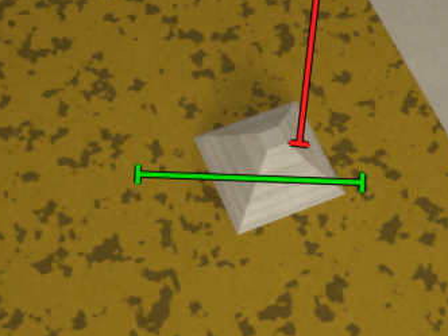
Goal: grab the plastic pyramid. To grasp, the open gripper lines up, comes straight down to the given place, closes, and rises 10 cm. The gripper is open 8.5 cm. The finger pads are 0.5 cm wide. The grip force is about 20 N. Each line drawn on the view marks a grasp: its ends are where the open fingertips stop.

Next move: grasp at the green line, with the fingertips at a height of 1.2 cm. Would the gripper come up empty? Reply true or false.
true
